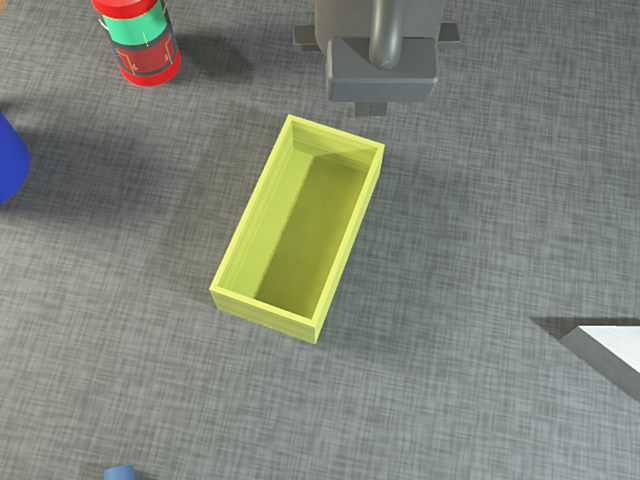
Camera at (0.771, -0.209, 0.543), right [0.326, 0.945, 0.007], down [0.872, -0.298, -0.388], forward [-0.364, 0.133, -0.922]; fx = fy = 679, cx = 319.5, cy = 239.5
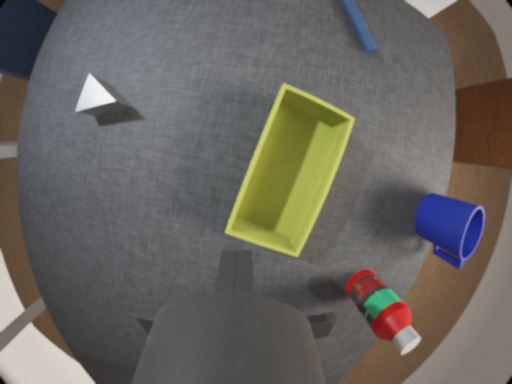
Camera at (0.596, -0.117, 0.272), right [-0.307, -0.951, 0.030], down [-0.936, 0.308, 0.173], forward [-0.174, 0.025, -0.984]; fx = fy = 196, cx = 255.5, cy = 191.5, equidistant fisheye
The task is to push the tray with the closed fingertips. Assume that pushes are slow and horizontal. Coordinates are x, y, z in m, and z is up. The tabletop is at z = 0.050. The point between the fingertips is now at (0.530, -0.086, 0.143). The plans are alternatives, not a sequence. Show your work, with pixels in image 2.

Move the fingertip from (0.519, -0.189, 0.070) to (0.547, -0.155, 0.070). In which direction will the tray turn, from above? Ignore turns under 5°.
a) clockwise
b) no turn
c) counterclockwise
Center of mass: (287, 171)
Path: (331, 204) to (297, 191)
Looking along the push, its line passes 0.015 m left of the center of mass.
Pushing on the left turns it clockwise.
Answer: a

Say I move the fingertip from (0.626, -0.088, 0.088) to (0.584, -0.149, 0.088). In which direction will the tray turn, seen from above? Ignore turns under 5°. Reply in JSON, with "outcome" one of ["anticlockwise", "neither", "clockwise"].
Center of mass: (287, 171)
Path: (210, 137) to (285, 159)
Looking along the push, its line passes 0.010 m left of the center of mass.
Pushing on the left turns it clockwise.
Answer: {"outcome": "clockwise"}

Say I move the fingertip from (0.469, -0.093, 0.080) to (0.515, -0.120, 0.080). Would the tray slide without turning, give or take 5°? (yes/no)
Center of mass: (287, 171)
Path: (264, 272) to (276, 231)
Looking along the push, its line passes 0.001 m right of the center of mass.
That leaves almost no lever to turn it.
Answer: yes

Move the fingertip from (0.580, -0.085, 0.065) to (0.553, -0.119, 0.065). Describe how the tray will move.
Center of mass: (287, 171)
Path: (225, 181) to (263, 195)
Looking along the push, its line passes 0.034 m right of the center of mass.
Pushing on the right turns it counterclockwise.
Answer: It slides, and turns counterclockwise by about 20° (seen from above).

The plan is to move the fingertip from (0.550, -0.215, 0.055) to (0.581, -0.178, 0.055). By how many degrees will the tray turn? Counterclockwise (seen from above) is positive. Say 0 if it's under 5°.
Center of mass: (287, 171)
Path: (340, 171) to (304, 154)
Looking along the push, its line passes 0.025 m right of the center of mass.
Pushing on the right turns it counterclockwise.
Answer: 20
